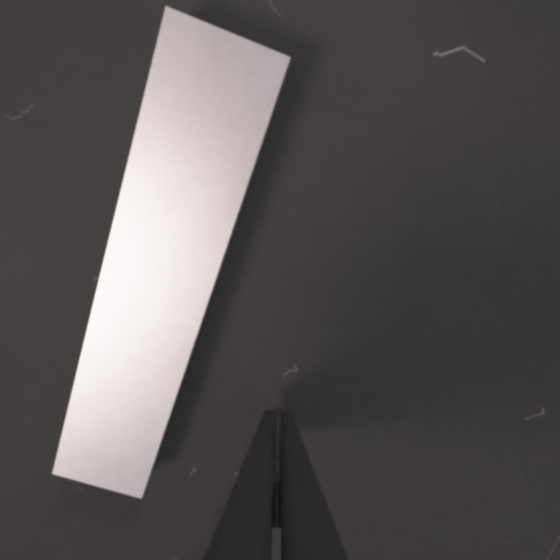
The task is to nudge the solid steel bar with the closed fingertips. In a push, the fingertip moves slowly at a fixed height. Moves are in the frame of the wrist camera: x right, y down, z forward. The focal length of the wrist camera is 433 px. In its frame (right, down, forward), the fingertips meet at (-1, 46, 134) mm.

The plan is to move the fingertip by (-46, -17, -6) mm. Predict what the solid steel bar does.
It slides, and turns clockwise by about 20° (seen from above).

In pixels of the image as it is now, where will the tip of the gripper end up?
(124, 378)

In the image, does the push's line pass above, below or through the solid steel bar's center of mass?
Below it
